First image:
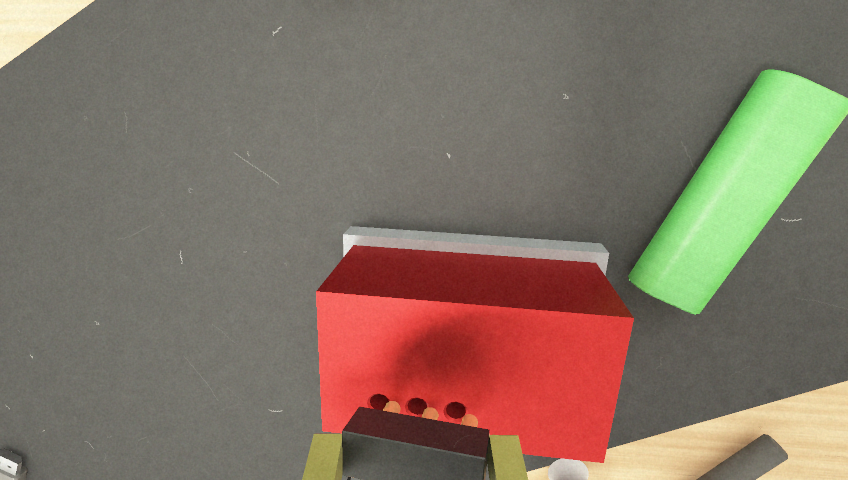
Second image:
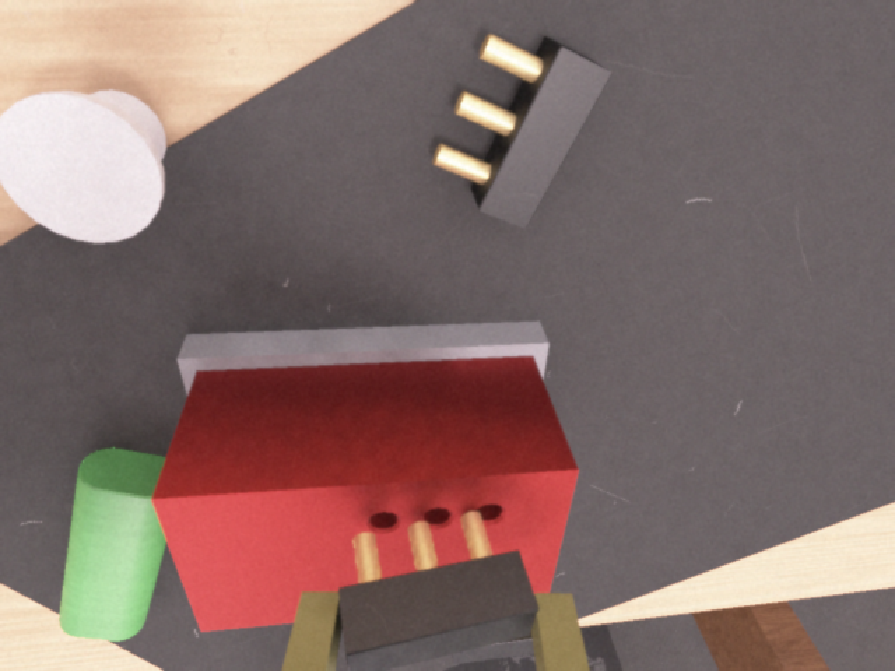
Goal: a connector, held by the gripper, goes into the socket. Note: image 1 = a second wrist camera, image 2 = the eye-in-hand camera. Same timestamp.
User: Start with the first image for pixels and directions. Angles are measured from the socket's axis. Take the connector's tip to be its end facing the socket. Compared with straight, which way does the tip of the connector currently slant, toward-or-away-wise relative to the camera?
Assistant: Away from the camera
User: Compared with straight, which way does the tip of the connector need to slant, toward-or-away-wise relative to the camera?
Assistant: Toward the camera
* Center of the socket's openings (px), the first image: (417, 408)
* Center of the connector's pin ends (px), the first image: (430, 414)
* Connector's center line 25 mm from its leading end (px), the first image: (409, 467)
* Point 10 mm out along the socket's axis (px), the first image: (412, 431)
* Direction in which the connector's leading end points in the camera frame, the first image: [0.23, -0.16, 0.96]
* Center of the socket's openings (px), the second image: (437, 518)
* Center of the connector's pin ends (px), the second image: (418, 527)
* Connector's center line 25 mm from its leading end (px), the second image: (444, 644)
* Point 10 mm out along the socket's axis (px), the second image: (442, 557)
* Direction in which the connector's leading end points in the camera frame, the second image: [-0.24, -0.68, 0.70]
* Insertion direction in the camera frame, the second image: [-0.12, -0.58, 0.81]
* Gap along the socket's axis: 2 mm
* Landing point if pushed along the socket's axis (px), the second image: (417, 519)
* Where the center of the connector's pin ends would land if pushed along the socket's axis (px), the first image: (431, 410)
